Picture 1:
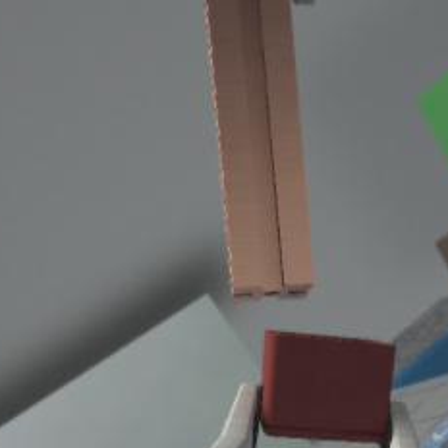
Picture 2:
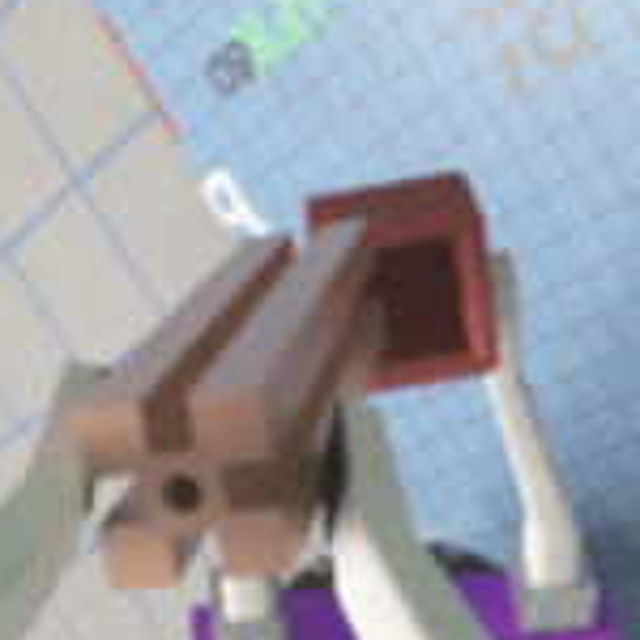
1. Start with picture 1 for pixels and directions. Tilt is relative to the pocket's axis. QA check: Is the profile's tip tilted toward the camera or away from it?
The tip is tilted 9° toward the camera.
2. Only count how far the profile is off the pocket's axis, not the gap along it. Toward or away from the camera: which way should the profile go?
Toward the camera
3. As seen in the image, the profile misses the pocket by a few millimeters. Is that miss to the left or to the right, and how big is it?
To the left, 15 mm
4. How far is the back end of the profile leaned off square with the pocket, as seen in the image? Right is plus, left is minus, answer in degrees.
-10°
